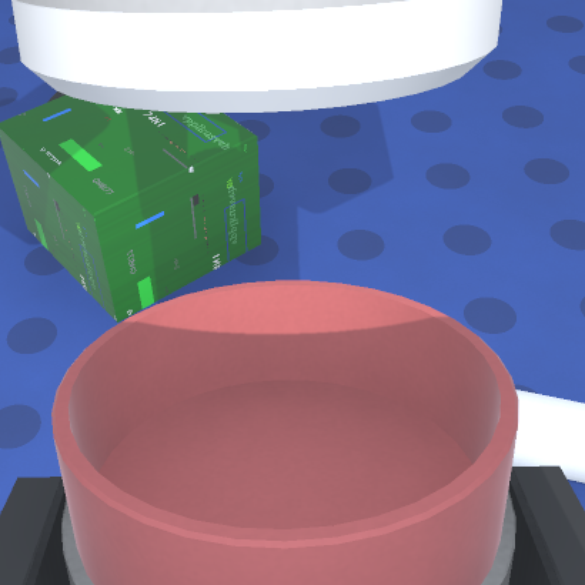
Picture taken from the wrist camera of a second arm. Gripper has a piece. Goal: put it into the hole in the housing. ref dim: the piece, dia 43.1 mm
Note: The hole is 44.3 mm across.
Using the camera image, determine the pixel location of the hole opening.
(280, 381)

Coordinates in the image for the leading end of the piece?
(256, 62)

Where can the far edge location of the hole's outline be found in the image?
(276, 285)

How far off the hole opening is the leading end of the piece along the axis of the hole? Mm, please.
30.6 mm

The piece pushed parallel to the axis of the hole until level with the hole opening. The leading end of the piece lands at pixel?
(267, 341)

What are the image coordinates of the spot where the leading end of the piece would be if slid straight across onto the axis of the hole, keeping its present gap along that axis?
(271, 83)

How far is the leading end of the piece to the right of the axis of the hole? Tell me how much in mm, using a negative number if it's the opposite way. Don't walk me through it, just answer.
-1.3

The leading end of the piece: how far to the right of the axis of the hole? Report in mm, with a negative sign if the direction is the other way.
-1.3

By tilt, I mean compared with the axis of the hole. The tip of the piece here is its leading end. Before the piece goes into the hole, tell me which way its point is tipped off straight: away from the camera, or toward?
Toward

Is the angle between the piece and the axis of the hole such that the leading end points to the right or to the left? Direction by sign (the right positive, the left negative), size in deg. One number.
-1

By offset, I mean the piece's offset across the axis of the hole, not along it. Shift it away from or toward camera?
Toward

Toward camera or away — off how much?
8.2 mm away from the camera.

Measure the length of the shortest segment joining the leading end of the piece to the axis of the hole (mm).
8.3
